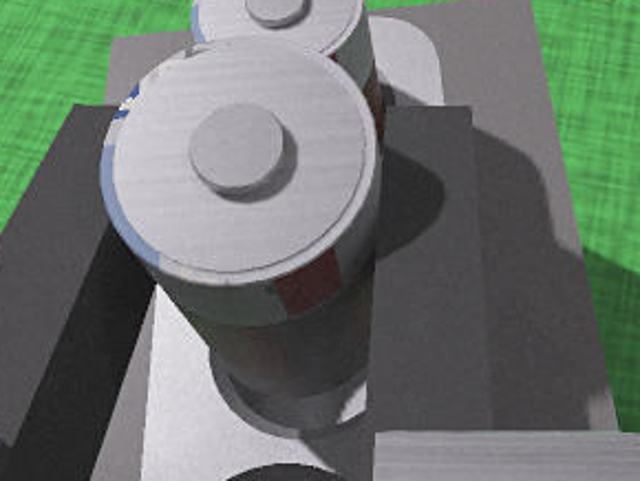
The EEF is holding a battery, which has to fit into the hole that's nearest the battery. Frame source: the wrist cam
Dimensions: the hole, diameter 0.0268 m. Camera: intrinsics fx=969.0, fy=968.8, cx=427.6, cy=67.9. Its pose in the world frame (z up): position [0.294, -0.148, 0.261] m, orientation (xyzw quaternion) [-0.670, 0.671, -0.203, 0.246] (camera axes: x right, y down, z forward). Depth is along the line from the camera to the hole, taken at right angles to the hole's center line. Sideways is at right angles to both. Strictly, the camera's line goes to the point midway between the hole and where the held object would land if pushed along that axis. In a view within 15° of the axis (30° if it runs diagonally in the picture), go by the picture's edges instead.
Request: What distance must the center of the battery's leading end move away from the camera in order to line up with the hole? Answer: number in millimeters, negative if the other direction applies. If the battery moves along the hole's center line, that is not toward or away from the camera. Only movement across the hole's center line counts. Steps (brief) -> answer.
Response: Leading end at (298, 301), hole at (311, 333)
Gap along the axis ≈ 11.5 mm
Pushed straight in, it lands at (311, 333)
Its miss has a component of 0.1 px toward the camera
Scale that way ≈ 6.3 px/mm
Offset = 0.1 / 6.3 = 0.0 mm
=> 0.0
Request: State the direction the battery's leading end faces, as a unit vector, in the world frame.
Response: [0.13, 0.06, -0.99]
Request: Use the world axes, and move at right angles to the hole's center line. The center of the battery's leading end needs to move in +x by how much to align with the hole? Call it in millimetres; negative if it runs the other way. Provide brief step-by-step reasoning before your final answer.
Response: Move right ≈ 0.0 mm, along [0.43, -0.90, 0.00]
Move away from the camera ≈ 0.0 mm, along [0.90, 0.43, 0.00]
x: 0.0 × 0.43 + 0.0 × 0.9 = 0.0 mm
=> 0.0
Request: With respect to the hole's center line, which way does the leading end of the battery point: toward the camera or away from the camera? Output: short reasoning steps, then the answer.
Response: If it were straight, the battery would be seen about 26° from end-on
It's seen about 18° from end-on
Its rear end leans 26 - 18 = 8° toward the camera, so its leading end points away from the camera
=> away
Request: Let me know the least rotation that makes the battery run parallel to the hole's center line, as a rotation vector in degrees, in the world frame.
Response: [-4, 7, 0]
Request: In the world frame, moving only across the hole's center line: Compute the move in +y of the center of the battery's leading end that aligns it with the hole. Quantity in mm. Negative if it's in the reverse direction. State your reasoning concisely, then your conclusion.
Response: Move right ≈ 0.0 mm, along [0.43, -0.90, 0.00]
Move away from the camera ≈ 0.0 mm, along [0.90, 0.43, 0.00]
y: 0.0 × -0.9 + 0.0 × 0.43 = 0.0 mm
=> 0.0
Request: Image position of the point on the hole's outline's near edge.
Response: (344, 415)
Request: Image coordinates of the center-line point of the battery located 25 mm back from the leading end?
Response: (274, 240)
